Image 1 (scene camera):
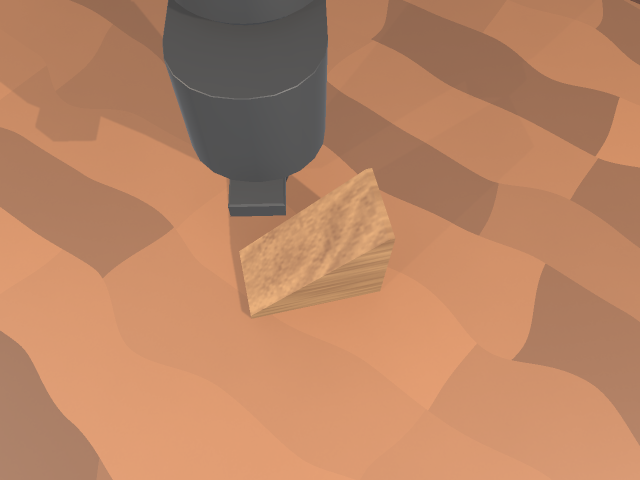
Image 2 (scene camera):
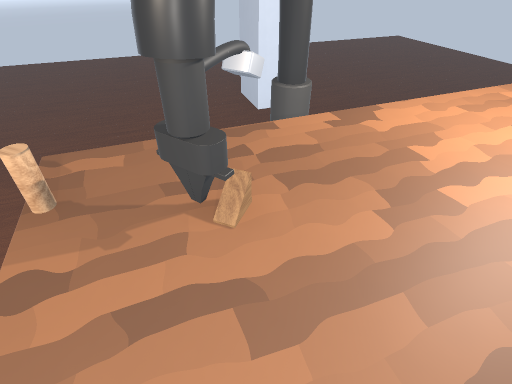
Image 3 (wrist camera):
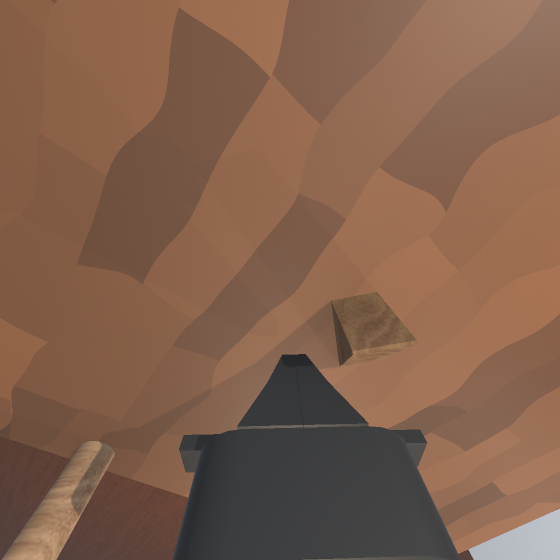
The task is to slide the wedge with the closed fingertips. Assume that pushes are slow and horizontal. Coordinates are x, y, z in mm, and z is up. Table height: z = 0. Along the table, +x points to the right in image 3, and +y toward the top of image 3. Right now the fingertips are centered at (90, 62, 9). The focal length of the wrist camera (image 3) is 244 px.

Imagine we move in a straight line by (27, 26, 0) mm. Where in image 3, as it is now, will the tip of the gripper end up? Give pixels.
(344, 322)

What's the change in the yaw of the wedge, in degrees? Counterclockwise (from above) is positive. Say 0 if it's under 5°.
-31
